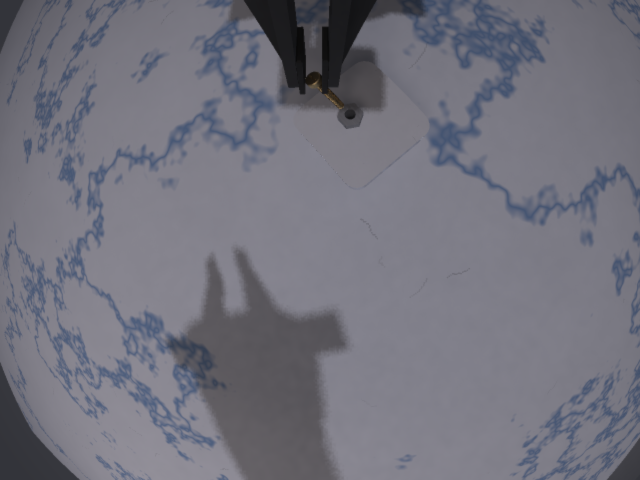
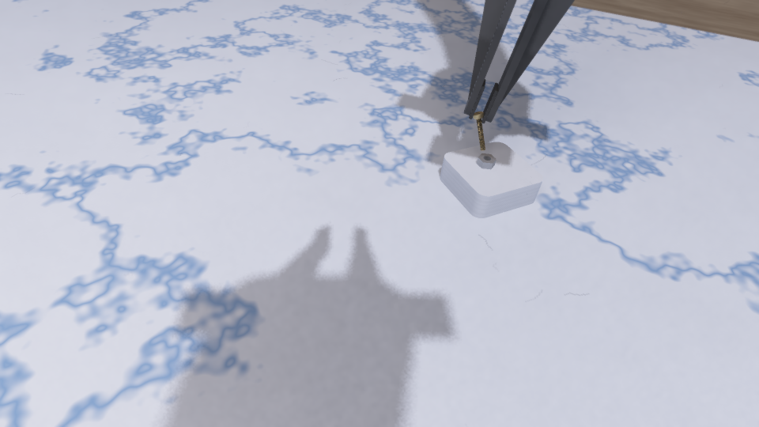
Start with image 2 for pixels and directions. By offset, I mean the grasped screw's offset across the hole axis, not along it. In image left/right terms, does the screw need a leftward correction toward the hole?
No

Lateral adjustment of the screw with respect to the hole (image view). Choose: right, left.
Right

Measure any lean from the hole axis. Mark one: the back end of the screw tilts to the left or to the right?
left

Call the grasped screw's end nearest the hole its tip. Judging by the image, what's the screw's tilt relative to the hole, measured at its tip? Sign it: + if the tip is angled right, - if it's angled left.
20.8°

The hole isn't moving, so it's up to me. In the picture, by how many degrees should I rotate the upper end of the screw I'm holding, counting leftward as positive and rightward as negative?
-20.8°

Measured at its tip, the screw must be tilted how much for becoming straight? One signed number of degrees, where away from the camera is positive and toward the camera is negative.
+6.9°

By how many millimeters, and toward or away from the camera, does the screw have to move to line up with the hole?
2.4 mm toward the camera.

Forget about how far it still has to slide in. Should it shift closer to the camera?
Yes
